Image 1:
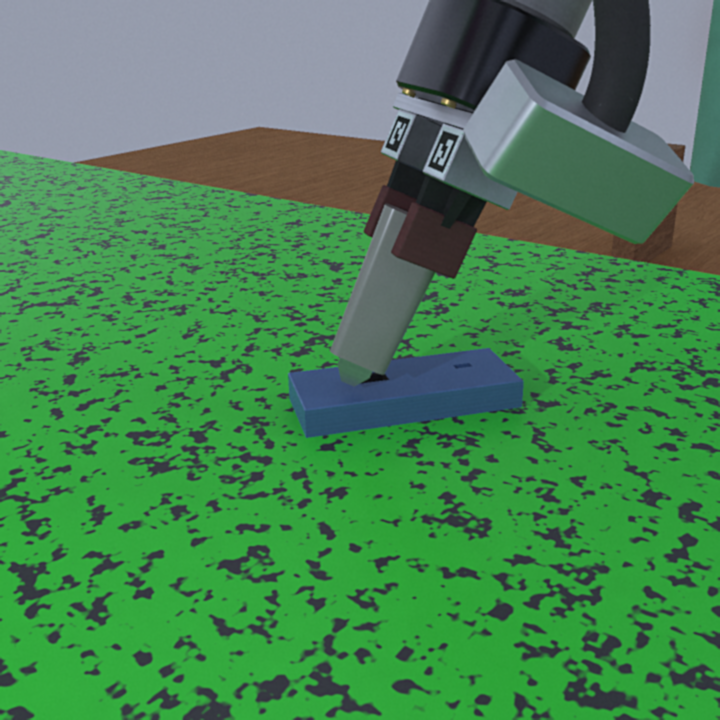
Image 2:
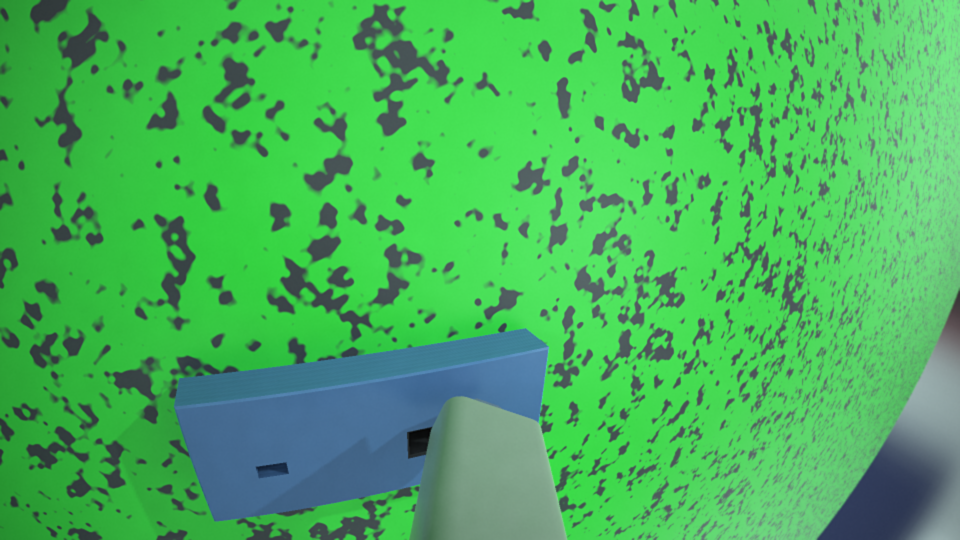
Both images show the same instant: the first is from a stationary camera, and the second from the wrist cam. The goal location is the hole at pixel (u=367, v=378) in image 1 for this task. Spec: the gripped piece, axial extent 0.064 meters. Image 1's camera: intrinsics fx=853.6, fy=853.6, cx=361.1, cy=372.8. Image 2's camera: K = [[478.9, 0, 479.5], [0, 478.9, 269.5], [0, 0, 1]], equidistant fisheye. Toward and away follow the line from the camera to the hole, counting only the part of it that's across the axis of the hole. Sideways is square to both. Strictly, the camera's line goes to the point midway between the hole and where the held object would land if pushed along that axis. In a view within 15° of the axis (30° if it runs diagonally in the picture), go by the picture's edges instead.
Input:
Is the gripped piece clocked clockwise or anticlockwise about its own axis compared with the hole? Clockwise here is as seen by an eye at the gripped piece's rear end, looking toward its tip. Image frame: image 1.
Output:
clockwise
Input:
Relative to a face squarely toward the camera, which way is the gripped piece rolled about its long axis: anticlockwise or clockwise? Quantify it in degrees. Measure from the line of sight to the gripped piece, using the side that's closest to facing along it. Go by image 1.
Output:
anticlockwise, 2 degrees
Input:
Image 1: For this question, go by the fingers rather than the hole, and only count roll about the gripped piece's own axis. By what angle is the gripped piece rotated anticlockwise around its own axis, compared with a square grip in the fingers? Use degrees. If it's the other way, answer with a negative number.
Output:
-23
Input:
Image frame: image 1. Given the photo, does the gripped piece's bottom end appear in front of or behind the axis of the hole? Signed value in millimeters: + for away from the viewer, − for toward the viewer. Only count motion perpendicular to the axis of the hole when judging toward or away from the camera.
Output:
-11.4
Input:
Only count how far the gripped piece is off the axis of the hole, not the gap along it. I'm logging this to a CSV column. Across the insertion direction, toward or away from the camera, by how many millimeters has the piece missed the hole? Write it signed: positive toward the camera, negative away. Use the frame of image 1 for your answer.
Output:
11.4
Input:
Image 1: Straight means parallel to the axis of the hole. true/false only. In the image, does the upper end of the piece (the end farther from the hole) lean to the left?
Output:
false
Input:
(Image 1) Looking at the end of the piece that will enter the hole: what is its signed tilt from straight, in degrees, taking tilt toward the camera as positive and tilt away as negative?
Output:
9°
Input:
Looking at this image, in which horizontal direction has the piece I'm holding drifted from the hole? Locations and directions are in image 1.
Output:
To the left.
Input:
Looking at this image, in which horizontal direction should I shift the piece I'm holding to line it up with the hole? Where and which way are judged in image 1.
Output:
To the right.
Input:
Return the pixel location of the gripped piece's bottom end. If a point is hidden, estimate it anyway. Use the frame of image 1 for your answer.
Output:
(347,383)
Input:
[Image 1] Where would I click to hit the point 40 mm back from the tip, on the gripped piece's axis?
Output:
(391,282)
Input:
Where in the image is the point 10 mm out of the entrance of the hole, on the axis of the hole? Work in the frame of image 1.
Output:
(367,353)
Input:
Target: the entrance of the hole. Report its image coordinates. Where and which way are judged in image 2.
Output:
(438,438)
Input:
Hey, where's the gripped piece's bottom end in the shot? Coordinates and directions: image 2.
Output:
(485,405)
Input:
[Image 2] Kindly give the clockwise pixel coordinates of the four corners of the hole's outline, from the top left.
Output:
(409,433), (465,421), (464,443), (410,456)
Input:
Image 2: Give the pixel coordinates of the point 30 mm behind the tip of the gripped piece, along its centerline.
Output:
(487,507)
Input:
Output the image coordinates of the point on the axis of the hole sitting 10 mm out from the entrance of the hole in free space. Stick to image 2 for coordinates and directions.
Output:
(455,465)
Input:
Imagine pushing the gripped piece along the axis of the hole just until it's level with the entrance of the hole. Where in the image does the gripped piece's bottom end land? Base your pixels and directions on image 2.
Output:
(478,397)
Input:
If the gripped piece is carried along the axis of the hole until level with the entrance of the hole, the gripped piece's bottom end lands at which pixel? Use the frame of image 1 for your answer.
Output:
(348,391)
